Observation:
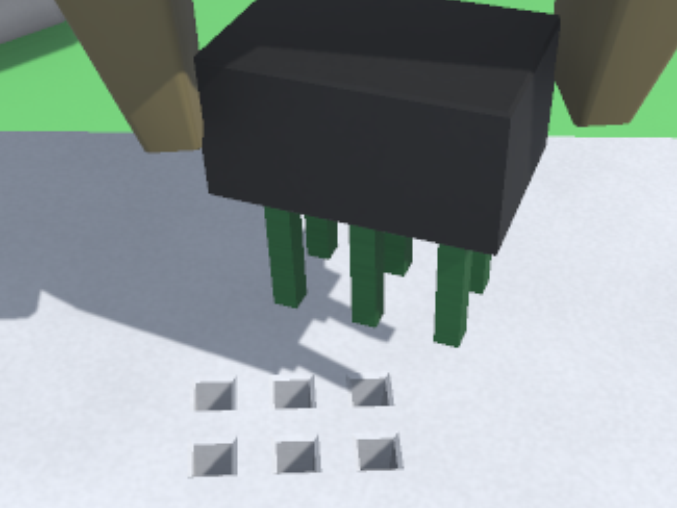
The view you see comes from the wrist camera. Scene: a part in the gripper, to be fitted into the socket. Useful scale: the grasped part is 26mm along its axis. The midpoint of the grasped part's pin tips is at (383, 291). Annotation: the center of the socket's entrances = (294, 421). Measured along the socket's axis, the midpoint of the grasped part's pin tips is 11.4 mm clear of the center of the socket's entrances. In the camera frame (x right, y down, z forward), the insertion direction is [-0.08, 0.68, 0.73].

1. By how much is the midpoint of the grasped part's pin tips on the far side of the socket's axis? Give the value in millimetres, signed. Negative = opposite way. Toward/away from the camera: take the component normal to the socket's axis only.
7.8
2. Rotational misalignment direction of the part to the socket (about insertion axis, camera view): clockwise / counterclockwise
clockwise
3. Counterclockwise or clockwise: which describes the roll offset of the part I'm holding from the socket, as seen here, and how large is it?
Clockwise, 26°.
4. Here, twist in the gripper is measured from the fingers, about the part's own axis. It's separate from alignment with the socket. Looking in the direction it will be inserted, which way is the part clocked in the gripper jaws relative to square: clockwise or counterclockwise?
Clockwise
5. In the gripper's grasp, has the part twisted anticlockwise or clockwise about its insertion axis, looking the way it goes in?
Clockwise
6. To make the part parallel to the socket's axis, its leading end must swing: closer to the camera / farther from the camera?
farther
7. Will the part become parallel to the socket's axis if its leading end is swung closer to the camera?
no
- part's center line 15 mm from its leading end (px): (382, 157)
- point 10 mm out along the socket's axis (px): (296, 353)
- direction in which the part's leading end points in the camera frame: [0.01, 0.72, 0.69]
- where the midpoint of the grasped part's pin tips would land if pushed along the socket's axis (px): (373, 369)
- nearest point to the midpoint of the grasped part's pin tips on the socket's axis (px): (296, 343)
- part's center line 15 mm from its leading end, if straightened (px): (398, 164)
